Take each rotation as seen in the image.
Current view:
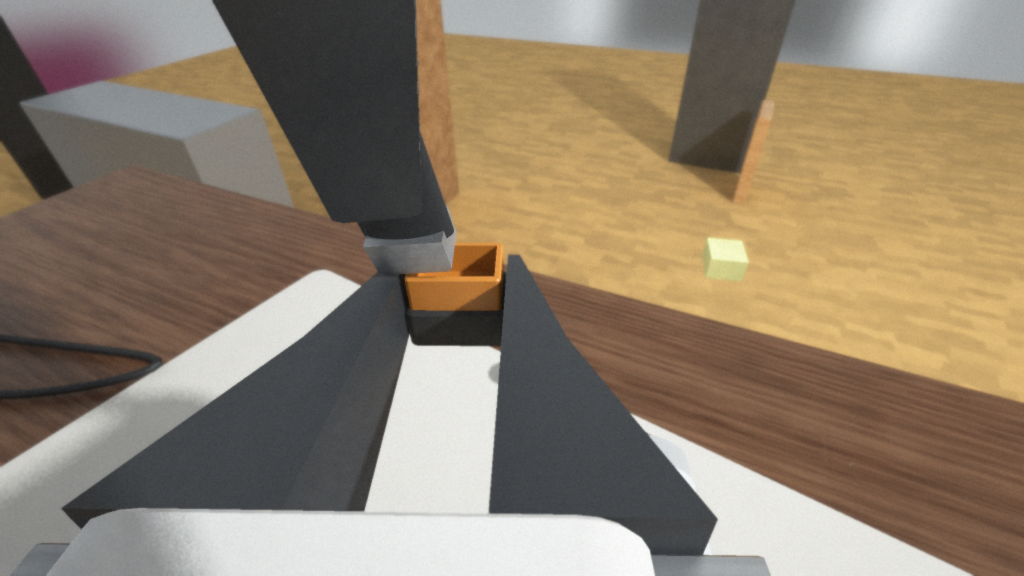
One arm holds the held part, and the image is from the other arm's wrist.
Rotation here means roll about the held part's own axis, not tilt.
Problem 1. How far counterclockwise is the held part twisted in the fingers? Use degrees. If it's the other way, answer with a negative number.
-13
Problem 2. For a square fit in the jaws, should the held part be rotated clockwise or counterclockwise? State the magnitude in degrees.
13 degrees counterclockwise
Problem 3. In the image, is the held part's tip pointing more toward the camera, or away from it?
Away
